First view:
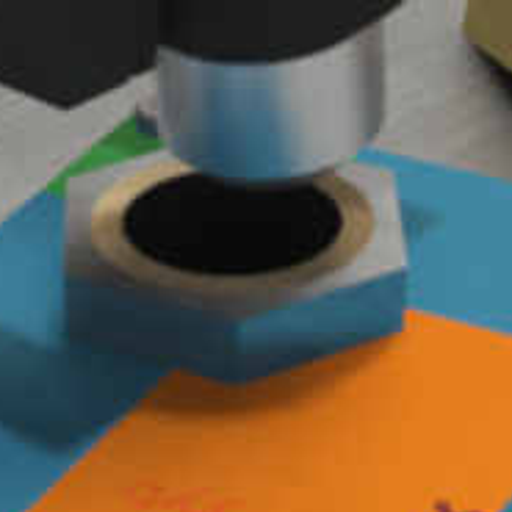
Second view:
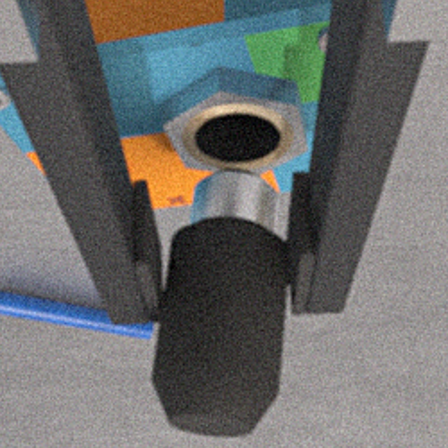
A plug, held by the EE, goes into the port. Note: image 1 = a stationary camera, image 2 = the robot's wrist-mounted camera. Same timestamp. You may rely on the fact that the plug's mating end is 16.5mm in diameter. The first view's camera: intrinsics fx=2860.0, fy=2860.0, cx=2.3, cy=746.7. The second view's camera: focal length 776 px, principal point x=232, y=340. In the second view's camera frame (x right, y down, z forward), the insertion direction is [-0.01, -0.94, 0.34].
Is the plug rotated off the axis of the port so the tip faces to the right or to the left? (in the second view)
Right
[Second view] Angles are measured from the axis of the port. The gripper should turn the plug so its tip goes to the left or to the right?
So the tip goes to the left.
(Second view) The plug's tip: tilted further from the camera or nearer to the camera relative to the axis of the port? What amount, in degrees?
1 degree further
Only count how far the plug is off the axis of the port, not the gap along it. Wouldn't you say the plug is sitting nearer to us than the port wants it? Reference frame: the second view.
No
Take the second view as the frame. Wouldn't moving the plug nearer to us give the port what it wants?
Yes
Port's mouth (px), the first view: x=231, y=221
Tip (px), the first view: x=273, y=145
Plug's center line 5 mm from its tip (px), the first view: x=269, y=85
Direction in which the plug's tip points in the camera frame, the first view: [0.13, 0.72, 0.68]
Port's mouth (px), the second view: x=237, y=138
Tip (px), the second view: x=237, y=185
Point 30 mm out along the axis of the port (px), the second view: x=239, y=282
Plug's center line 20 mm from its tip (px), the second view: x=227, y=278
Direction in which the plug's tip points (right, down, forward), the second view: [0.10, -0.93, 0.35]
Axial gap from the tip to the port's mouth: 8 mm
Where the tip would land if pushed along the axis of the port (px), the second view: x=237, y=151
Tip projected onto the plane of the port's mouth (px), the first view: x=272, y=239
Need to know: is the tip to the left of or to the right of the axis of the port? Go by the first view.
Right
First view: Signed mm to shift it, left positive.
3 mm
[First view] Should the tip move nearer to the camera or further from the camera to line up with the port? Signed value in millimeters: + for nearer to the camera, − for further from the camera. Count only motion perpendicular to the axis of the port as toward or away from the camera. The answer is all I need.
-3
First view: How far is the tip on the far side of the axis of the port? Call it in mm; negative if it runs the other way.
-3
